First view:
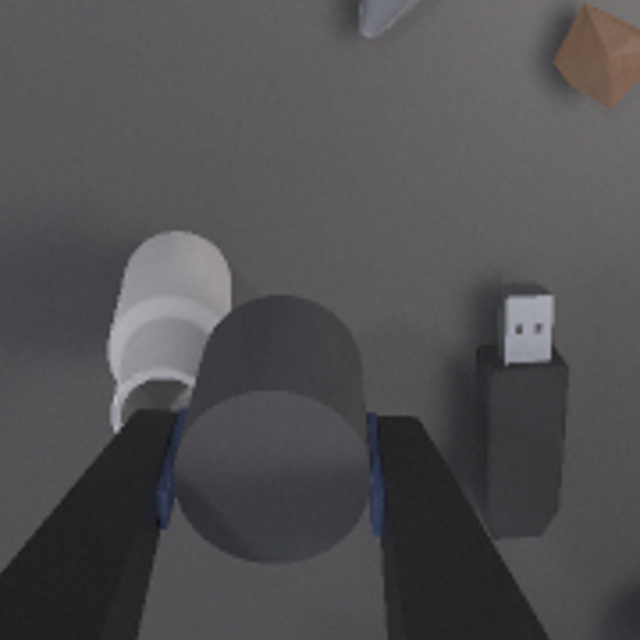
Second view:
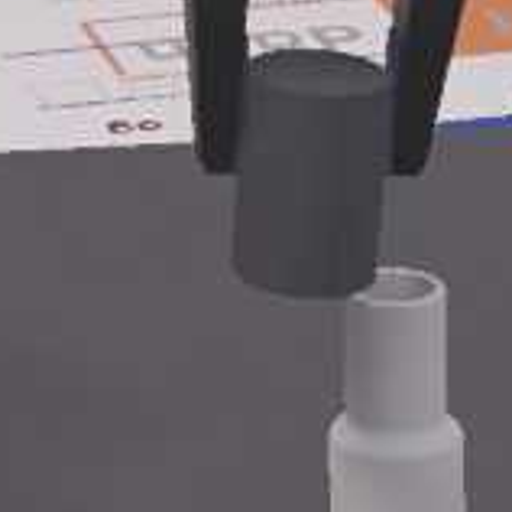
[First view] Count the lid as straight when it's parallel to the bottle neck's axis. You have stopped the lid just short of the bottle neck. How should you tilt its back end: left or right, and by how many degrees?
Right, 5°
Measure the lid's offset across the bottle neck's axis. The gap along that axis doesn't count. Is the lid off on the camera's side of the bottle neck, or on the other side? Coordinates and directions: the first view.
the camera's side
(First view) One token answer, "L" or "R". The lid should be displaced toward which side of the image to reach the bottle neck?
L
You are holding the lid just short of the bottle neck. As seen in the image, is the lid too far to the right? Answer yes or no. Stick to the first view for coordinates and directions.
Yes
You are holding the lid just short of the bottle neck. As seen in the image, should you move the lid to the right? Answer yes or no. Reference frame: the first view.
No
